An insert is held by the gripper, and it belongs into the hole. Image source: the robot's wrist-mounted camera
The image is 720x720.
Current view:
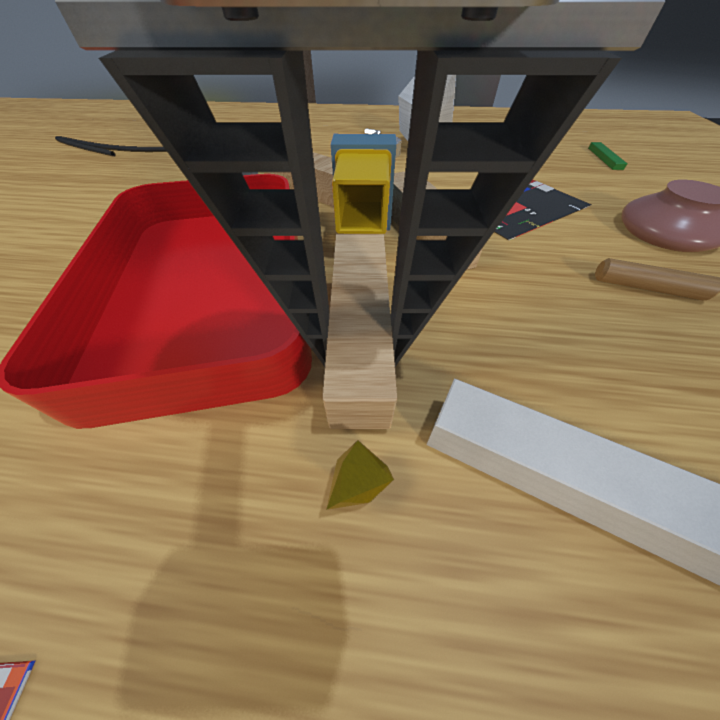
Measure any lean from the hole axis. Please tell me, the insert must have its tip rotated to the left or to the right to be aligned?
To the right.
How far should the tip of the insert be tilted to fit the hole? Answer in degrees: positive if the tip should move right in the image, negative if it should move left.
+3°
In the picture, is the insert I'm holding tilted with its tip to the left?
Yes
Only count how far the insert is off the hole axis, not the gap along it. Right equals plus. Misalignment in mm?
2 mm
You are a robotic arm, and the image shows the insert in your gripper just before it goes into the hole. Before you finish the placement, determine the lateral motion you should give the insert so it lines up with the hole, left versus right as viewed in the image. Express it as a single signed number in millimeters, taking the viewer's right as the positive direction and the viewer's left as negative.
-2 mm
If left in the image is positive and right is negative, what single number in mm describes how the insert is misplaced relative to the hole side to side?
-2 mm
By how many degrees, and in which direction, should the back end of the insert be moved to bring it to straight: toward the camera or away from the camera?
2°, toward the camera
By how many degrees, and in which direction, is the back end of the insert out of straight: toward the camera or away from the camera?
2°, away from the camera
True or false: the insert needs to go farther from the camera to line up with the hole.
False
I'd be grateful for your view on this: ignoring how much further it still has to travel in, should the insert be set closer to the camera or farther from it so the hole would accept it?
closer
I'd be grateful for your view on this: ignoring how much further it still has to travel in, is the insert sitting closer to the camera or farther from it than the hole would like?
farther
